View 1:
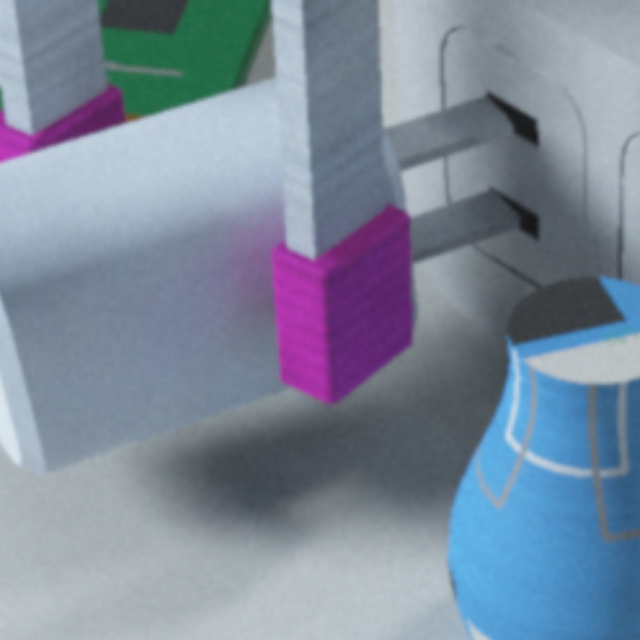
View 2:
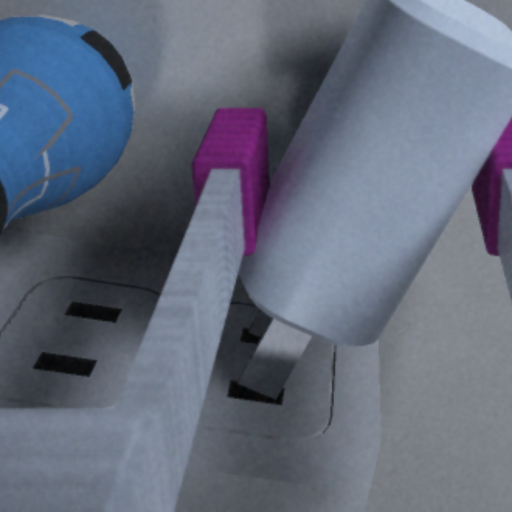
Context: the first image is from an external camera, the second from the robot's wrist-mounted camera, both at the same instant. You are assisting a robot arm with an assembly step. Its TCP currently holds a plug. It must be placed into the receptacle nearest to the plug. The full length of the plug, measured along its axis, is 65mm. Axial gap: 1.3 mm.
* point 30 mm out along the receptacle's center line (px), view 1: [318, 272]
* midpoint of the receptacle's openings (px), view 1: [513, 167]
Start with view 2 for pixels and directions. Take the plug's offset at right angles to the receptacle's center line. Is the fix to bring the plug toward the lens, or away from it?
Away from the lens, 1.4 mm.
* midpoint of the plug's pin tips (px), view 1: [505, 161]
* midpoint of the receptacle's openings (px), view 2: [261, 364]
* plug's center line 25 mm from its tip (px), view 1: [307, 227]
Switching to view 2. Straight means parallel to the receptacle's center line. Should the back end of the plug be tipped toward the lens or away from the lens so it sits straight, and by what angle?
Toward the lens, 3°
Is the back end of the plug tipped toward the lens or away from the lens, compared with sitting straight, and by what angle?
Away from the lens, 3°
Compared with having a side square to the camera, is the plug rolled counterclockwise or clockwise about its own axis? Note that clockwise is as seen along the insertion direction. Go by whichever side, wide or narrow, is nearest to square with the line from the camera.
counterclockwise
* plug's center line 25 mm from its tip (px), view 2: [332, 235]
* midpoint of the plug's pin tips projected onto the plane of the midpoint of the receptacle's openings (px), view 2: [259, 370]
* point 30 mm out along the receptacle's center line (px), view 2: [290, 200]
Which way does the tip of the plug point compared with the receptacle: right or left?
Left
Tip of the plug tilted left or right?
Left
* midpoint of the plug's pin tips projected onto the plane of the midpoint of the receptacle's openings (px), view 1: [513, 157]
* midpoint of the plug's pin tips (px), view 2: [261, 363]
